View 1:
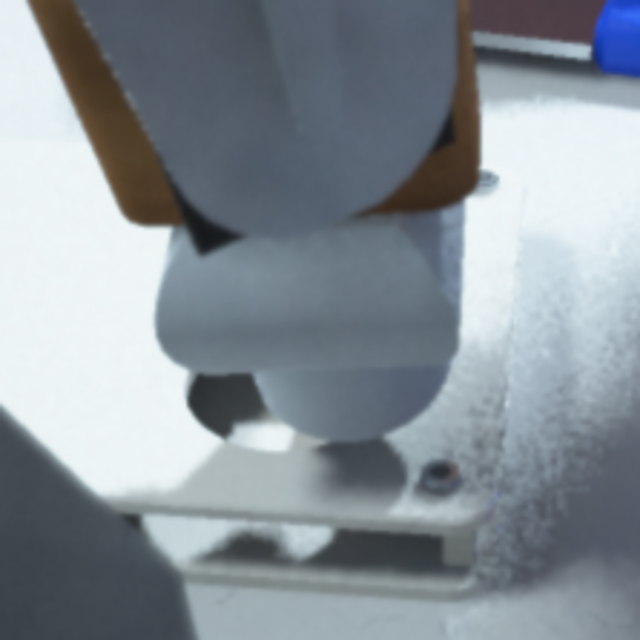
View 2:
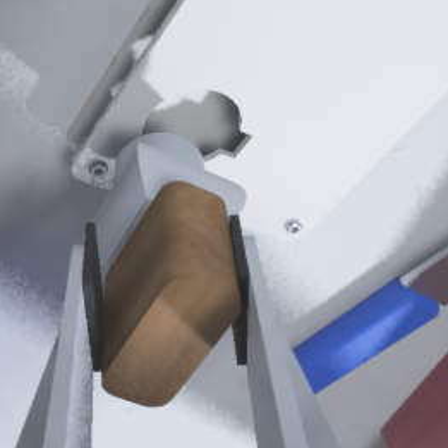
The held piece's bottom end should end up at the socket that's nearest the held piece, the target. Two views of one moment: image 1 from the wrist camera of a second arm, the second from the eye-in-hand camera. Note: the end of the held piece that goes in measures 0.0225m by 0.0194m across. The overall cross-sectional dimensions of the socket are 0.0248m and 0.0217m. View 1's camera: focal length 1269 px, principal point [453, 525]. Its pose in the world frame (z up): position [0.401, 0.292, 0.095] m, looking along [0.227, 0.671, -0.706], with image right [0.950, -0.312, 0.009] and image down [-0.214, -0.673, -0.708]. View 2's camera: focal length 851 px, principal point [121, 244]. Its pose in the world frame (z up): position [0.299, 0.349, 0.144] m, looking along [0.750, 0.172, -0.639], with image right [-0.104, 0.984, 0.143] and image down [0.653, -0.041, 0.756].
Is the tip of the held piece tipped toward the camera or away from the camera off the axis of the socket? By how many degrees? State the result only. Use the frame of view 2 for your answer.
away, 13°

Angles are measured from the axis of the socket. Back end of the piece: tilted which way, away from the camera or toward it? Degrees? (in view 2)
Toward the camera, 13°
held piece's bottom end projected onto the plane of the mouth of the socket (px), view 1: [358, 415]
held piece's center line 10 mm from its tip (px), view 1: [337, 297]
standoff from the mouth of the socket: 6 mm
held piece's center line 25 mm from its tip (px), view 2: [163, 242]
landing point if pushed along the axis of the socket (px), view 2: [154, 149]

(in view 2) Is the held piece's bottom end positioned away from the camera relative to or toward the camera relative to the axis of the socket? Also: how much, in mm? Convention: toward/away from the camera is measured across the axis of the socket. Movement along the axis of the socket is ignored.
away, 3 mm

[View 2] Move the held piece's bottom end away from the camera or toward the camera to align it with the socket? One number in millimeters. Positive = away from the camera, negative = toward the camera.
-3
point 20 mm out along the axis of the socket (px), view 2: [211, 196]
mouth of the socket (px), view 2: [192, 129]
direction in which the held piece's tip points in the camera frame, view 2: [0.01, -0.62, 0.78]
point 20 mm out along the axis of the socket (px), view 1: [270, 214]
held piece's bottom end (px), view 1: [355, 366]
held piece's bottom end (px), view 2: [159, 169]

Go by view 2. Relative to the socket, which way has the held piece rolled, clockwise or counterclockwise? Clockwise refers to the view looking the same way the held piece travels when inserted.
counterclockwise

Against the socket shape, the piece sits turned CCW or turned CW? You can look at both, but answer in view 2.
CCW
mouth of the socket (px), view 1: [287, 381]

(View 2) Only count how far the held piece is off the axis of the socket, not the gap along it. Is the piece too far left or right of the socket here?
left

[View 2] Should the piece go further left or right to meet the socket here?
right

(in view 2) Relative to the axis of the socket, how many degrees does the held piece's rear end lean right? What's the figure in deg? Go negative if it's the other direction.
-6

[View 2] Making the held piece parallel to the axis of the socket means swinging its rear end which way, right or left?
right

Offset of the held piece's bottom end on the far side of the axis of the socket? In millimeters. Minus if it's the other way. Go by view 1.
-6

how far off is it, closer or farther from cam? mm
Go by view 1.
closer, 6 mm
